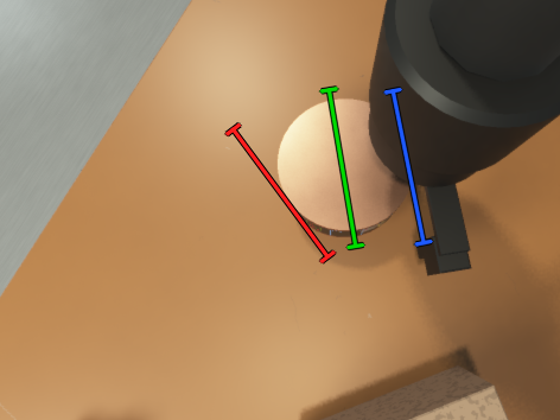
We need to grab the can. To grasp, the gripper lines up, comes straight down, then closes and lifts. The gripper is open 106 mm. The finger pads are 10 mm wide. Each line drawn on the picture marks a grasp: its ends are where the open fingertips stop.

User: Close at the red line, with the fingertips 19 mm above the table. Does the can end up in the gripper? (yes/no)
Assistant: no
